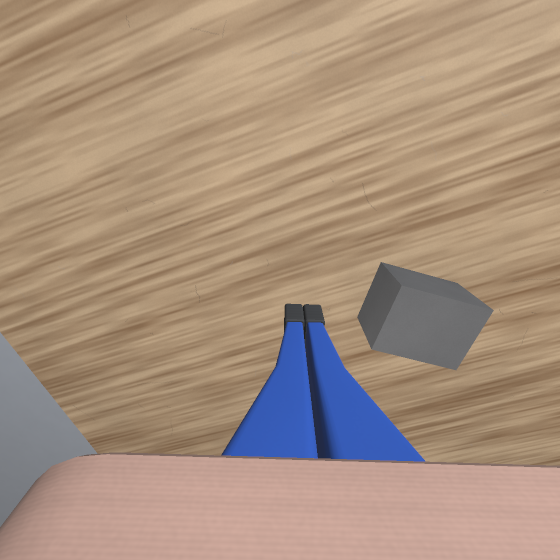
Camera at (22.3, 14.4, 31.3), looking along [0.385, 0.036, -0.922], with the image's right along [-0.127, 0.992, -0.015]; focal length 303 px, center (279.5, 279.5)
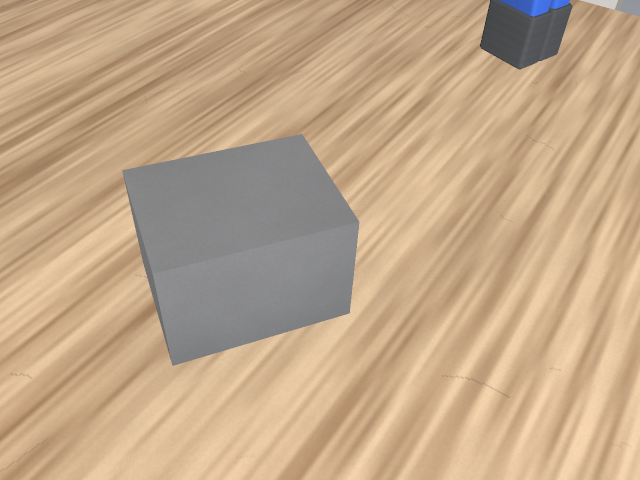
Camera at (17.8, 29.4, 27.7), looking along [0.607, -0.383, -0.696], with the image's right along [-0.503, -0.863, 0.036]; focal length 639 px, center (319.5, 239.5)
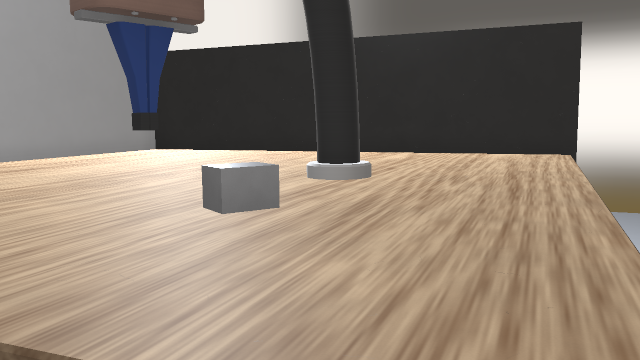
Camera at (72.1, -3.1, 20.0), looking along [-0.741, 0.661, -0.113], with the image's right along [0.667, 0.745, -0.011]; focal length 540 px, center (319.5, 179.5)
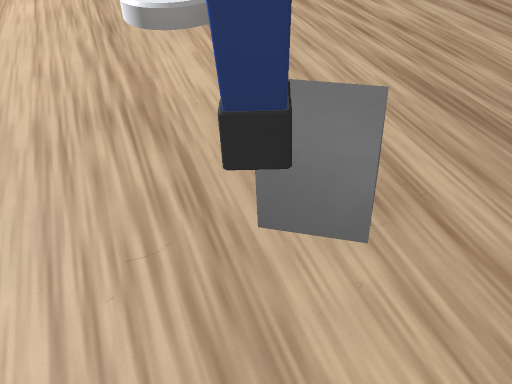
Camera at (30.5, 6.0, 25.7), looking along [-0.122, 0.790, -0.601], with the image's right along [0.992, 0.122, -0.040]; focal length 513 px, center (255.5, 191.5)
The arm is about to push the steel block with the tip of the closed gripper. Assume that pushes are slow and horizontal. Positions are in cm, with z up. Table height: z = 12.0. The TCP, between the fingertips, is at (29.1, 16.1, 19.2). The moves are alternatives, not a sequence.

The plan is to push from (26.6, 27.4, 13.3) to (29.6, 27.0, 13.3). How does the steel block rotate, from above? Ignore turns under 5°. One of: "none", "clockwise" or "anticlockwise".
clockwise

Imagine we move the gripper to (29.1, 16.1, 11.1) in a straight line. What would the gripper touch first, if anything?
The table

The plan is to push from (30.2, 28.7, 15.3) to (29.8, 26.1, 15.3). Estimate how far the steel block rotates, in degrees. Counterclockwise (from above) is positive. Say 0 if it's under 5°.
15

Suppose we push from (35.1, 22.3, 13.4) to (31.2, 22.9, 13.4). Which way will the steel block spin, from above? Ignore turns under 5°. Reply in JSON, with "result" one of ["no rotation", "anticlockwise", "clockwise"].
{"result": "clockwise"}

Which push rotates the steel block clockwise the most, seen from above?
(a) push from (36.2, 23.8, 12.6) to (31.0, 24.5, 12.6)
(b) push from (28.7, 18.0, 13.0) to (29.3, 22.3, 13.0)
(b)

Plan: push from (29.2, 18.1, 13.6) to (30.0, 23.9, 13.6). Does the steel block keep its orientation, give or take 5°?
No.

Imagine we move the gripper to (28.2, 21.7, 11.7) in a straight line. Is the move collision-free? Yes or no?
No

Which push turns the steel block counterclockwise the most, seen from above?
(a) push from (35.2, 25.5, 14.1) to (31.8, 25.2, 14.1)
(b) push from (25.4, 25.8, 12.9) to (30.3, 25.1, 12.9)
(a)
